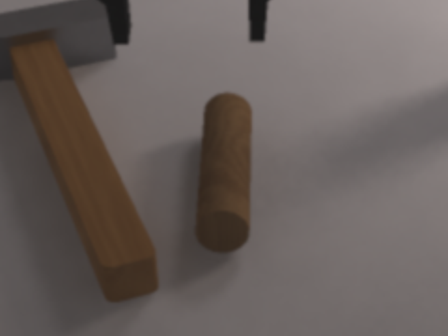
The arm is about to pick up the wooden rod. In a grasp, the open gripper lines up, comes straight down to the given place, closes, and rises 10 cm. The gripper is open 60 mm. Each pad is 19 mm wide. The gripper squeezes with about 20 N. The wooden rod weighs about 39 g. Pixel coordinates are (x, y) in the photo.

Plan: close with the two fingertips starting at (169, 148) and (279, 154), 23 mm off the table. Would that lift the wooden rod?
No
